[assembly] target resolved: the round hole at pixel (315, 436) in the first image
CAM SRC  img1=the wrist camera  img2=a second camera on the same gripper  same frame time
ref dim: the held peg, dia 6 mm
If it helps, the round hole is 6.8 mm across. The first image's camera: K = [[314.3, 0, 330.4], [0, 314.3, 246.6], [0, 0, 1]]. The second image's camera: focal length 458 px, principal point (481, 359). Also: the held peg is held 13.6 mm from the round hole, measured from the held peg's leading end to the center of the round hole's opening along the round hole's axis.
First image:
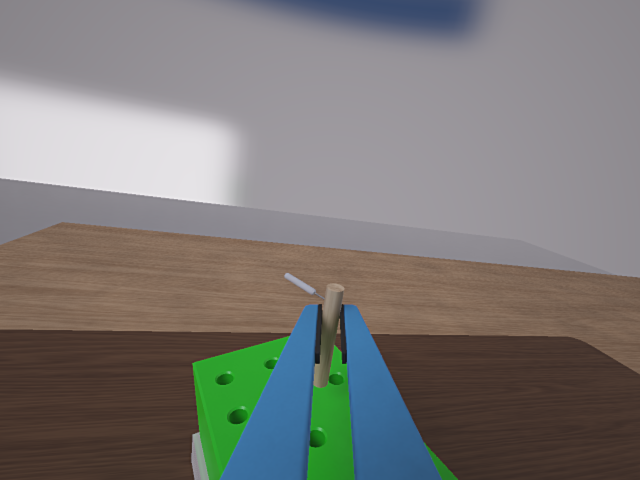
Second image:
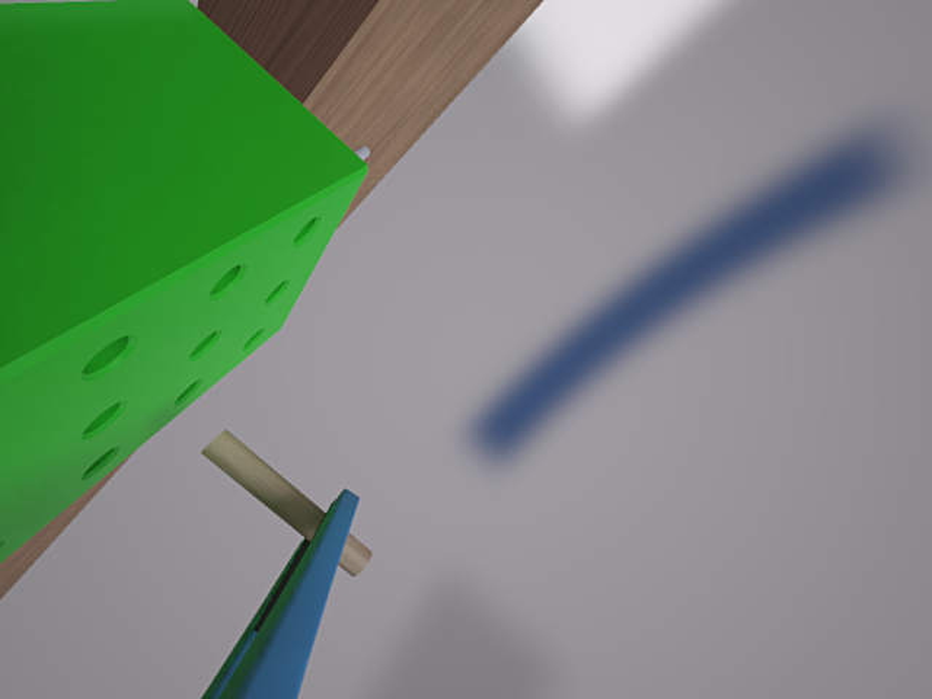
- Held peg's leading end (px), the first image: (319, 381)
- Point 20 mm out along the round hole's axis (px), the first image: (318, 391)
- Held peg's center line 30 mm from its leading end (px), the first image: (331, 311)
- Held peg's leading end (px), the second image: (213, 441)
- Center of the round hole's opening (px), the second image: (105, 420)
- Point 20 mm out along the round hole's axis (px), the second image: (208, 491)
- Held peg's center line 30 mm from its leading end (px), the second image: (329, 536)
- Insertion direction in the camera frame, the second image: [-0.74, -0.64, -0.18]
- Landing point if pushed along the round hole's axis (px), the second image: (152, 397)
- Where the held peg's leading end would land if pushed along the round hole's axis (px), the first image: (318, 410)
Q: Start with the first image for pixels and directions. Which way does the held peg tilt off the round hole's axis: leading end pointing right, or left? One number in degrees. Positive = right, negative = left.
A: -5
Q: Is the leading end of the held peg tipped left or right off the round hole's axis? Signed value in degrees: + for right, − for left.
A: -5
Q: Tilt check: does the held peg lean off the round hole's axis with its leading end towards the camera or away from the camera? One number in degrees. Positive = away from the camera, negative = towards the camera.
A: 0
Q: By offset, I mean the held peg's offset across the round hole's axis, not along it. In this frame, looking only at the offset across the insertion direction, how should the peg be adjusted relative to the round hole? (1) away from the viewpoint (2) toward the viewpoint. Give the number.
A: 2
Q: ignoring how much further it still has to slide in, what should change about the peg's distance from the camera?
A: make it closer
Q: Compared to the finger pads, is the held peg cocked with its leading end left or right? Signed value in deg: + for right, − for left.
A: -8
